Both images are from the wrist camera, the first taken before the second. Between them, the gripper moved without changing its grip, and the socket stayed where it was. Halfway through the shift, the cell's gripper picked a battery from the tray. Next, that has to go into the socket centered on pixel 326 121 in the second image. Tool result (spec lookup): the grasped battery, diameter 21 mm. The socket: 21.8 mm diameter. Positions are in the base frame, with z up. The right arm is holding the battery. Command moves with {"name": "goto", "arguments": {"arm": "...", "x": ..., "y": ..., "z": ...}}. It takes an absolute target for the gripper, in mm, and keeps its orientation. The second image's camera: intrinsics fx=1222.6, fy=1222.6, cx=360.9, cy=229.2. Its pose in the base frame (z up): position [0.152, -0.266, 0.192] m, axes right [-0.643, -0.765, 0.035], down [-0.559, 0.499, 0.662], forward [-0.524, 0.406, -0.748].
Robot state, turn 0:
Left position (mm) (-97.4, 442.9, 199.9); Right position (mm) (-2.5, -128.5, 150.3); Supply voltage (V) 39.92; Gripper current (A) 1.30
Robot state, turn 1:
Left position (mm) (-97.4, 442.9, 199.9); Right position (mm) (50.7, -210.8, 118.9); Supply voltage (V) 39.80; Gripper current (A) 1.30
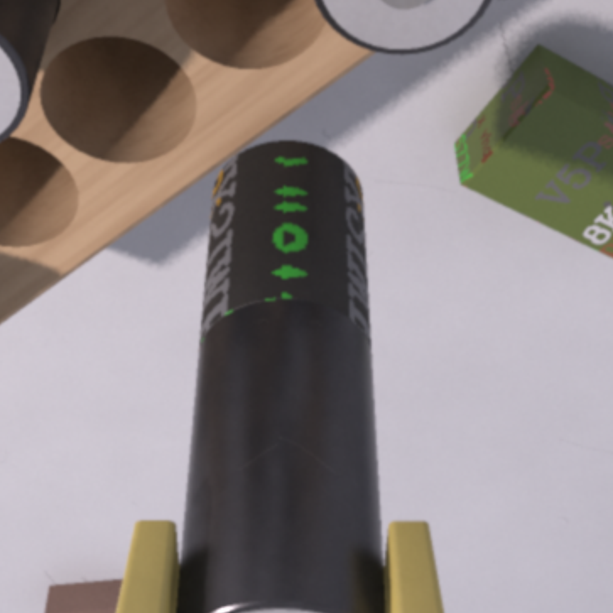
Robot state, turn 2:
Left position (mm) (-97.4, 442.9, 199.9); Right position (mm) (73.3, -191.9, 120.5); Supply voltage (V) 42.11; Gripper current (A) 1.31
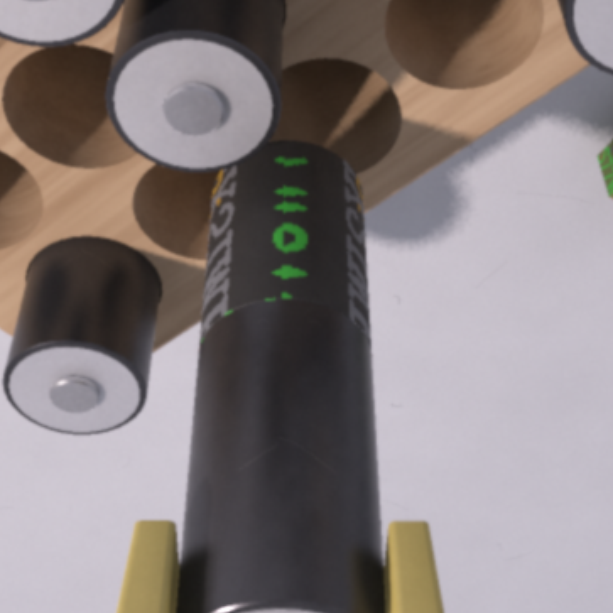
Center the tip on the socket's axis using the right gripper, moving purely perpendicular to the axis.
{"name": "goto", "arguments": {"arm": "right", "x": 73.2, "y": -199.2, "z": 120.5}}

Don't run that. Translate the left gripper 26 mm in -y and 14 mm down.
{"name": "goto", "arguments": {"arm": "left", "x": -97.4, "y": 416.9, "z": 185.9}}

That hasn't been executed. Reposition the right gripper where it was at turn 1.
{"name": "goto", "arguments": {"arm": "right", "x": 50.7, "y": -210.8, "z": 118.9}}
